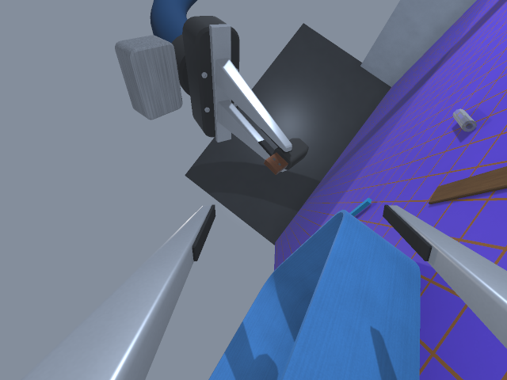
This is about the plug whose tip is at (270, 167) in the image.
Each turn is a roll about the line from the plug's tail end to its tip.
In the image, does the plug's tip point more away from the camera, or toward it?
toward

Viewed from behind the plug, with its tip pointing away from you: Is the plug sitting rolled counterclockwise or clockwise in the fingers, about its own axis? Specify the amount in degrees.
16° counterclockwise
